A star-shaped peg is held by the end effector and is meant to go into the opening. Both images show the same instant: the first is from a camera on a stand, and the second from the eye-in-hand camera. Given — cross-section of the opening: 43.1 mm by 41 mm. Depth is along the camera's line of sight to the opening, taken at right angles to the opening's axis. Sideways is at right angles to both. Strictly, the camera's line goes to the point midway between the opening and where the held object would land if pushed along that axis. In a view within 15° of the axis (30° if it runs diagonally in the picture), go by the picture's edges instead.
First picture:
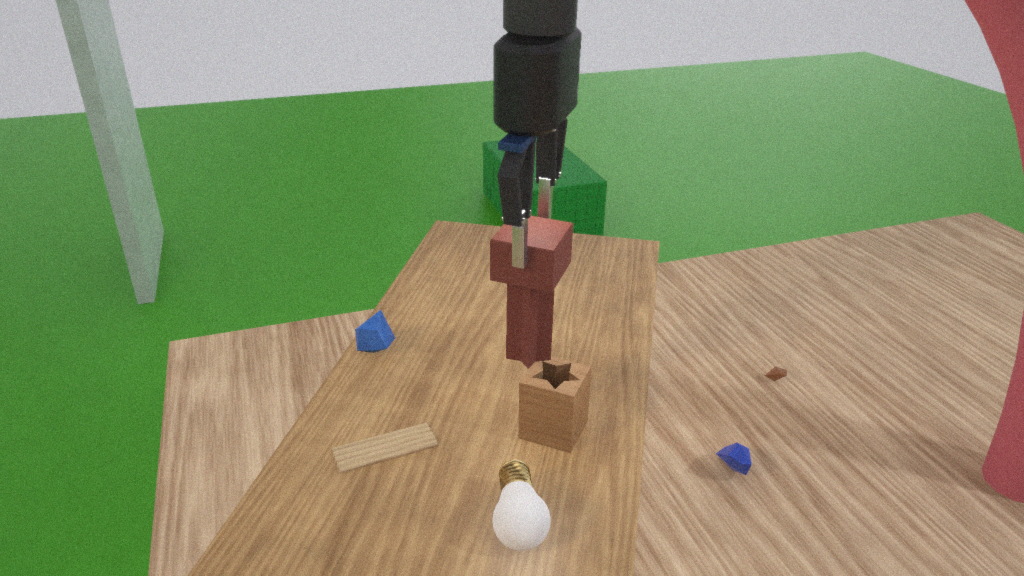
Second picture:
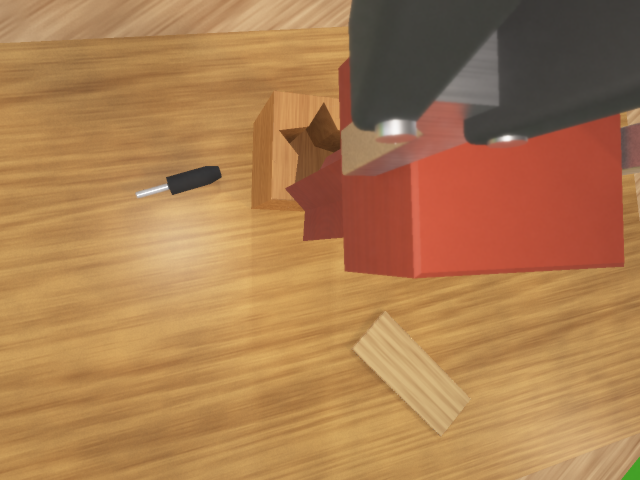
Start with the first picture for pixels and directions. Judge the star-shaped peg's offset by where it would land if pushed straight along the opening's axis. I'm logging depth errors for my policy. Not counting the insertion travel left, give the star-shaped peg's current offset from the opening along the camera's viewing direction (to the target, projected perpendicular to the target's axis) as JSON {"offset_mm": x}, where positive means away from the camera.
{"offset_mm": 9.8}
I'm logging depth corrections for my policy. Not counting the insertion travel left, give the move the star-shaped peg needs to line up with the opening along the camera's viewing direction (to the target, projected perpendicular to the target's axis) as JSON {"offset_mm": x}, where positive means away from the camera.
{"offset_mm": -9.8}
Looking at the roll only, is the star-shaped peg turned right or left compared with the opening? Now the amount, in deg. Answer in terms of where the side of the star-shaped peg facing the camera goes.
Right, 3°
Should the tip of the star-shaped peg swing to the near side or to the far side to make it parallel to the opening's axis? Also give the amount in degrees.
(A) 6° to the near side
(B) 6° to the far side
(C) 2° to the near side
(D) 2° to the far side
C
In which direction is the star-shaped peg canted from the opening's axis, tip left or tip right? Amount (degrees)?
Left, 1°
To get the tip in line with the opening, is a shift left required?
No
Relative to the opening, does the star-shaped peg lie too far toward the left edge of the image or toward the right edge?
It lies too far toward the left edge.
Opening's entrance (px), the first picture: [556, 373]
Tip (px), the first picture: [528, 355]
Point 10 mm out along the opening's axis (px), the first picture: [556, 364]
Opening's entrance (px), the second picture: [322, 149]
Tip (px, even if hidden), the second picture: [326, 203]
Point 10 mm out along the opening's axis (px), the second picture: [329, 145]
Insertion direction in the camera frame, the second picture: [-0.29, -0.01, 0.96]
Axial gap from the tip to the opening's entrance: 11.4 mm
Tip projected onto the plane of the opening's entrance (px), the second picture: [319, 205]
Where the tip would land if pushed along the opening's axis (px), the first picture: [528, 366]
